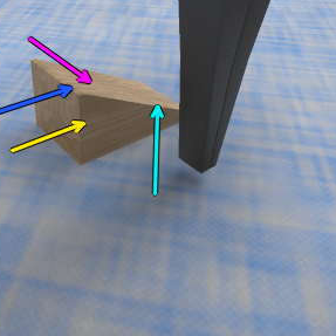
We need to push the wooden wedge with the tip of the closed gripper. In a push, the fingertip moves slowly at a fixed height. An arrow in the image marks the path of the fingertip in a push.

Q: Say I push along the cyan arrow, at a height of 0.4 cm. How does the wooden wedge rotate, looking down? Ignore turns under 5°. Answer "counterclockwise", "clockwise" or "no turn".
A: counterclockwise
